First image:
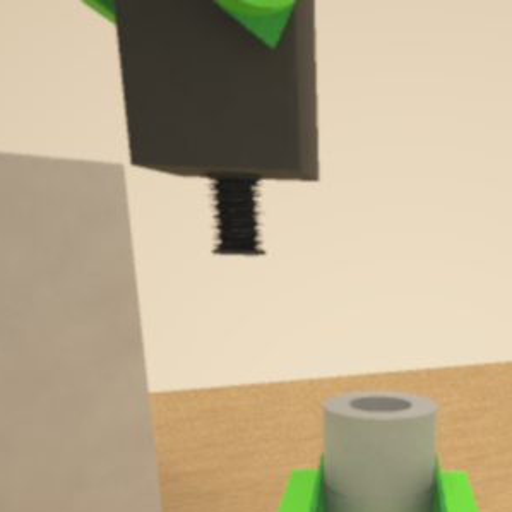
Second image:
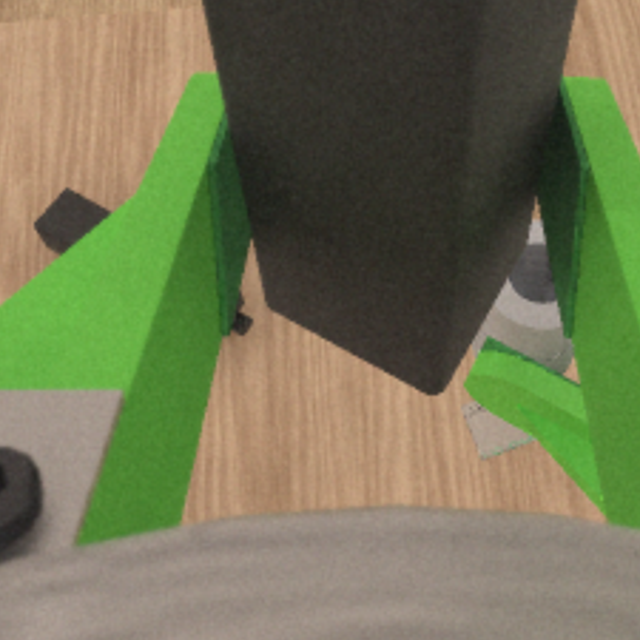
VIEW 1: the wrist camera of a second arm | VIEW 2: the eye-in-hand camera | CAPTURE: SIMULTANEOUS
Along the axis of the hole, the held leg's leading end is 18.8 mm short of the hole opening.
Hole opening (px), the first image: (380, 403)
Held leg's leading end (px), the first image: (239, 254)
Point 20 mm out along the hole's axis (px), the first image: (382, 252)
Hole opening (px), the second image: (540, 272)
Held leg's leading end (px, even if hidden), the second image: (398, 307)
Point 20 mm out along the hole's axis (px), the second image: (559, 201)
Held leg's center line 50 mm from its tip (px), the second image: (401, 43)
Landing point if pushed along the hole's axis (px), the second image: (397, 366)
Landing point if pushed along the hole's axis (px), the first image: (247, 383)
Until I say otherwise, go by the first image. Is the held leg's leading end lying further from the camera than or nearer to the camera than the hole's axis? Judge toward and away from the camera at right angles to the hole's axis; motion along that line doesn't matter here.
Further
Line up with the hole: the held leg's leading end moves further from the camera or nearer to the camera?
Nearer
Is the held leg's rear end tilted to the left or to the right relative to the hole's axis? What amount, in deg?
0 degrees
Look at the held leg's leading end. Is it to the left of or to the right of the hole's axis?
Left
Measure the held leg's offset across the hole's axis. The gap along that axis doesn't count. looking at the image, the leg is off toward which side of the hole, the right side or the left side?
the left side
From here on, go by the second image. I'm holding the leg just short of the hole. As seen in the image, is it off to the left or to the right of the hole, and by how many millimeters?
To the left, 17 mm
